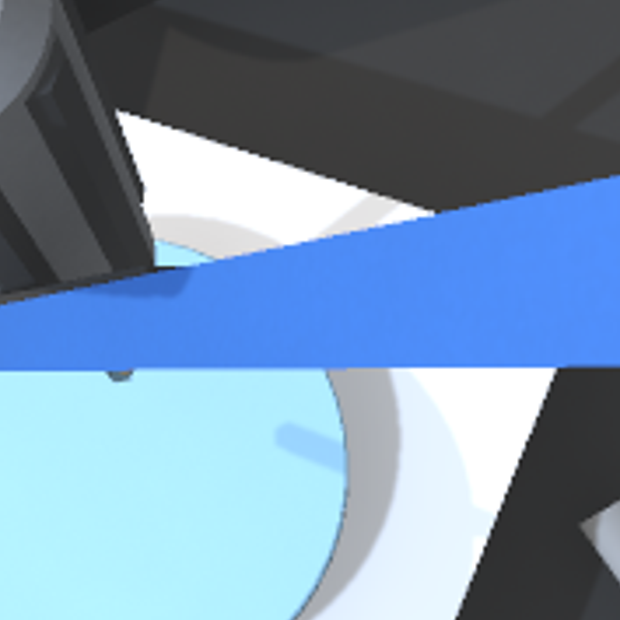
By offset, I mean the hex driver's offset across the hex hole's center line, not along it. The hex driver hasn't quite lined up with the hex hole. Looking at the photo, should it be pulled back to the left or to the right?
It should be pulled back to the left.
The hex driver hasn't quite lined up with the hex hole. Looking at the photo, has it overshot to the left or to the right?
It has overshot to the right.
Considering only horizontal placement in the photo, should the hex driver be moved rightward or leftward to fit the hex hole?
It should be moved leftward.
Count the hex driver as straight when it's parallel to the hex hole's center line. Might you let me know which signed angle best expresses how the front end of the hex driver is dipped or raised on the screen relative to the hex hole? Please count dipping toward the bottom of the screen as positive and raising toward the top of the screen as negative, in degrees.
+2°
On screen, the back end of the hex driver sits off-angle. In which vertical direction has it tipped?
Up
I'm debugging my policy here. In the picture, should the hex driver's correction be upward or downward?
Upward
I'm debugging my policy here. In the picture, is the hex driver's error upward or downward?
Downward
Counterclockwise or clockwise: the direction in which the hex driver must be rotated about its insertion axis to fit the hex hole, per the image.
clockwise
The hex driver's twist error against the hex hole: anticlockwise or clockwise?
The twist error is anticlockwise.
